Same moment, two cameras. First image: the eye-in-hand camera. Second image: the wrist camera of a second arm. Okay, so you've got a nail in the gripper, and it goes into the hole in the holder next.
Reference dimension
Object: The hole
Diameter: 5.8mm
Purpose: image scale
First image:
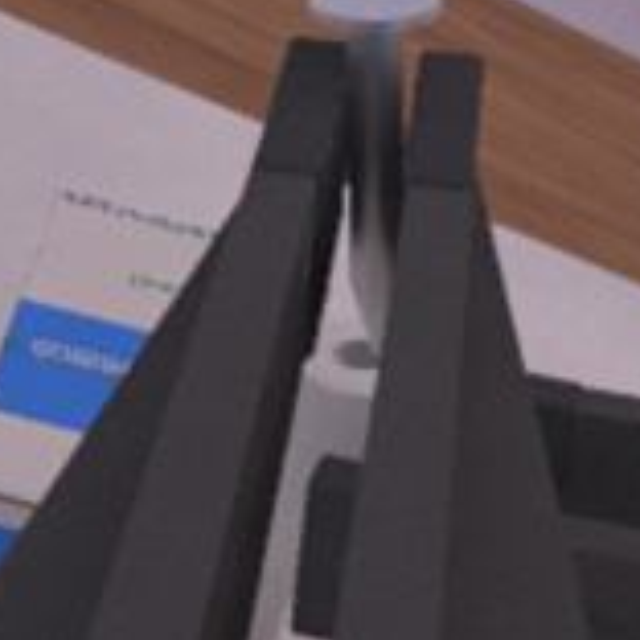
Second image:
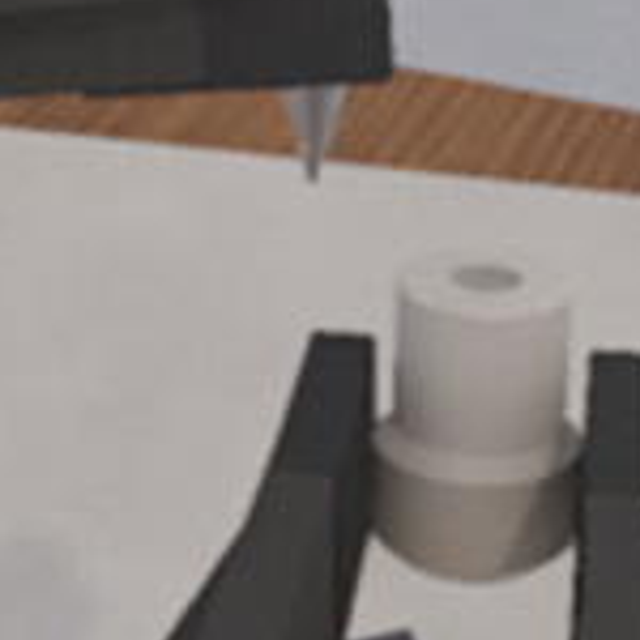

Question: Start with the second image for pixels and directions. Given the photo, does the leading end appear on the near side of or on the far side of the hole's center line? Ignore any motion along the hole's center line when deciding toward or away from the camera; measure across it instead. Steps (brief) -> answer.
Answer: The second image: leading end at (311, 181), hole at (485, 277)
The first image: leading end at (377, 352), hole at (362, 354)
Let g be the gap along the axis, d the offset away from the second image's camera, and s the offset to the right in the second image
s ≈ -13.4 mm
In the second image it looks 6.5 mm out along the axis: 0.93 g + 0.37 d + 0.02 s = 6.5
In the first image it looks 1.3 mm across the axis (right is positive): -0.99 d + 0.11 s = 1.3
Solving: g = 8.4 mm, d = -2.8 mm
Answer: near side

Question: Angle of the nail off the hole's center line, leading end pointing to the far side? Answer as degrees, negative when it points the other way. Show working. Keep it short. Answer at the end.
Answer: Leading end at (311, 181)
10 mm back along its center line: (313, 48)
If it were straight, that would be at (311, 50)
The difference has a component of 3.0 px to the far side
At about 3.8 px/mm, that's 3.0 / 3.8 = 0.8 mm
Its back end leans asin(0.8 / 10) = 5° that way, so its leading end points to the near side
Answer: -5

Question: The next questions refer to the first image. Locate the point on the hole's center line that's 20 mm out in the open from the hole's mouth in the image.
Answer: (377, 165)

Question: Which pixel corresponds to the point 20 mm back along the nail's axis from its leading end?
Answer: (375, 143)

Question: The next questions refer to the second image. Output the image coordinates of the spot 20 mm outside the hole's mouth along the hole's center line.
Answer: (496, 25)

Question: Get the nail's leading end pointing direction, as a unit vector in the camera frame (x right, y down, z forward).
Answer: [-0.07, 0.92, 0.39]

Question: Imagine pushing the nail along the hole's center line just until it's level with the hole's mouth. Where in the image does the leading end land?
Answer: (311, 284)

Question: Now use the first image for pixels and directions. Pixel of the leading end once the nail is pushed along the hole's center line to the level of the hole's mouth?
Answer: (370, 432)

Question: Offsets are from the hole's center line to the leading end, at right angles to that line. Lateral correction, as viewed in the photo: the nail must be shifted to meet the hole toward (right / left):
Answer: Left
